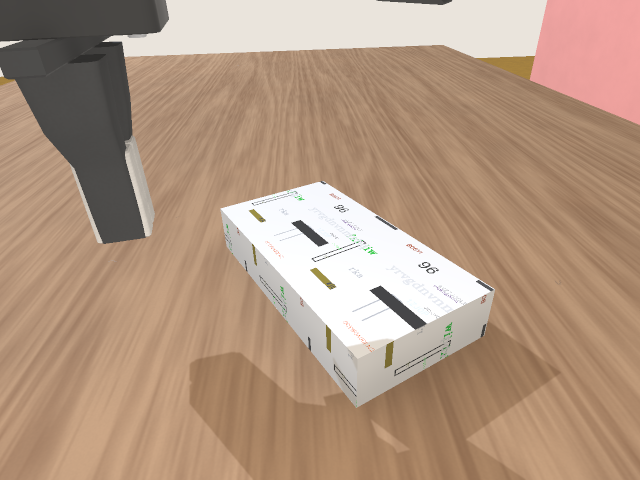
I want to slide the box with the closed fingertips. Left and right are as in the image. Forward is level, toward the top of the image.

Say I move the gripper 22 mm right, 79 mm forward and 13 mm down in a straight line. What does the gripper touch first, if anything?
Nothing
